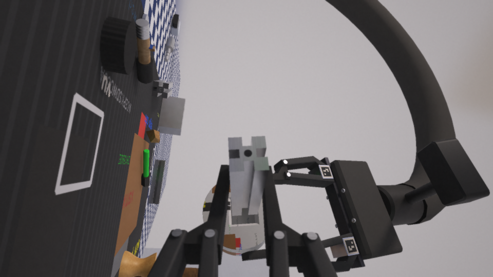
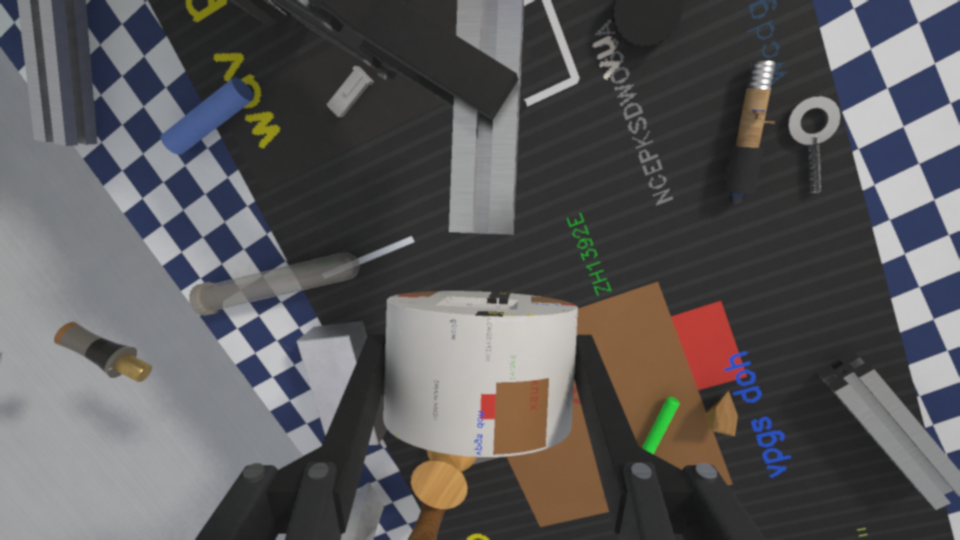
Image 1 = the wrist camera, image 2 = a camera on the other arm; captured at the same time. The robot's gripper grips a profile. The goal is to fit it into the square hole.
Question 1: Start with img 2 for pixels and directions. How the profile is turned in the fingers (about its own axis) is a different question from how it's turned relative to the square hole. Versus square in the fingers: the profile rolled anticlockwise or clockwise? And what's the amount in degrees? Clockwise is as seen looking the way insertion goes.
5.3 degrees anticlockwise

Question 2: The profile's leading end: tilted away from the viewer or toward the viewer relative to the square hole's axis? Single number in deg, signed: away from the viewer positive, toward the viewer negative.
0.0

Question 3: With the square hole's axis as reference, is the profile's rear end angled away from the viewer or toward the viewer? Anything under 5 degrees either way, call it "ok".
ok

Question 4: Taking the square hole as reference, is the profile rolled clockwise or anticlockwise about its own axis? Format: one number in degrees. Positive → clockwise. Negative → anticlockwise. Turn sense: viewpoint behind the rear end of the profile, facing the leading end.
0.0
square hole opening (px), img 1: (243, 210)
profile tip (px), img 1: (243, 202)
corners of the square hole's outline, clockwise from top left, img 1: (230, 199), (254, 197), (256, 222), (231, 224)
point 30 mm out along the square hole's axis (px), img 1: (244, 200)
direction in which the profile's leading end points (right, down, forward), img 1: [-0.03, 0.51, 0.86]
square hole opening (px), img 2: (479, 302)
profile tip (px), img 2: (483, 233)
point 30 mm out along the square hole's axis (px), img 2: (483, 213)
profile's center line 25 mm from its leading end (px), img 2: (486, 158)
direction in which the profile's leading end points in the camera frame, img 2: [-0.04, 1.00, 0.06]
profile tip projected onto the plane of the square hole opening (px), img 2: (480, 302)
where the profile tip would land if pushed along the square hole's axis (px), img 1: (243, 210)
